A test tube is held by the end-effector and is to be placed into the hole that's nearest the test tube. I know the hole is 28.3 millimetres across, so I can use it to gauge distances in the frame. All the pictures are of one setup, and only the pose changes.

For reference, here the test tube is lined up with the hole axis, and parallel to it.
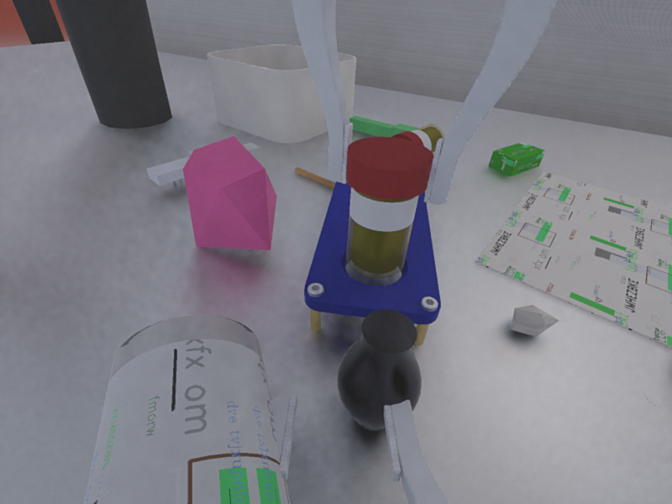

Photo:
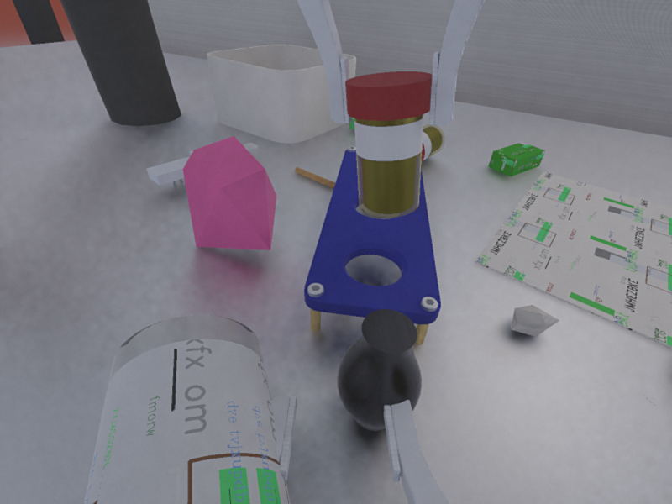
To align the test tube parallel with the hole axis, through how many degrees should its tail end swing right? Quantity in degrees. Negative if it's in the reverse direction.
+8

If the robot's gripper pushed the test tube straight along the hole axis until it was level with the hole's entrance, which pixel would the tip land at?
[382, 246]

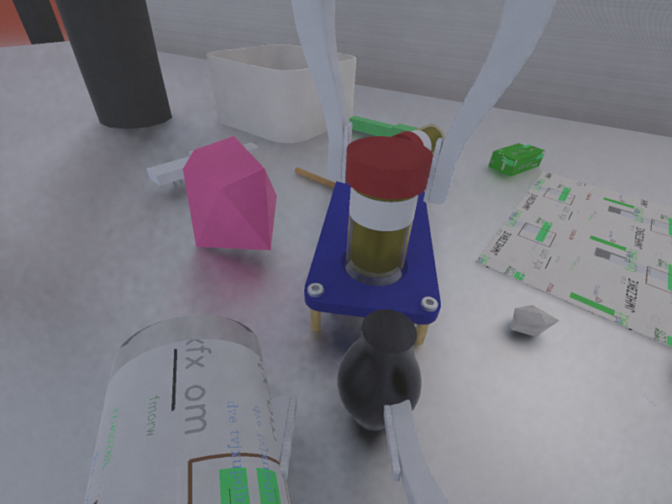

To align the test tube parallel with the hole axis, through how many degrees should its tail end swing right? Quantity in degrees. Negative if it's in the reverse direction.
0

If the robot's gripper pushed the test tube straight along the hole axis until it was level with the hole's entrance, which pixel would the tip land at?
[374, 262]
